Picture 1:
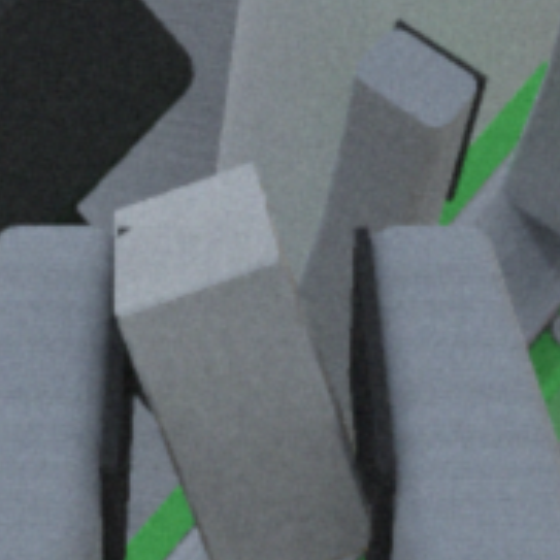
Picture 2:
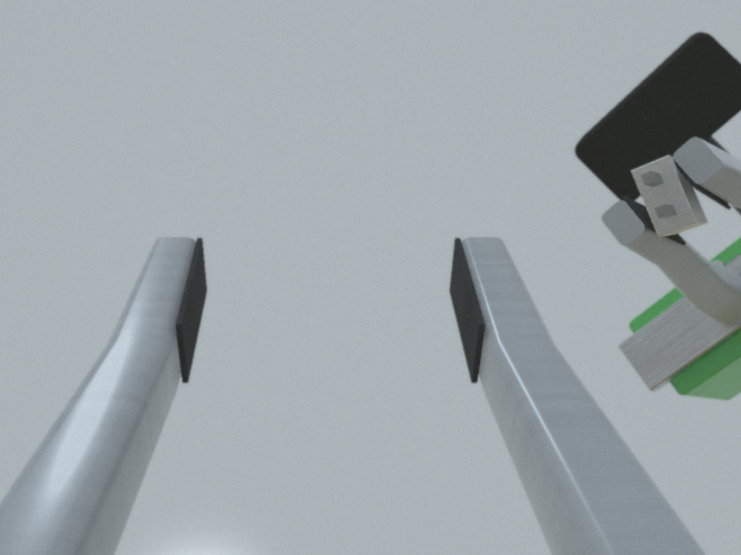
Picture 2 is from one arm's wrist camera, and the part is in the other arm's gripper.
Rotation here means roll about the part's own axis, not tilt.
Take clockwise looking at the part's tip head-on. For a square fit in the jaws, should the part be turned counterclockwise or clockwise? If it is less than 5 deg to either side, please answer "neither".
counterclockwise
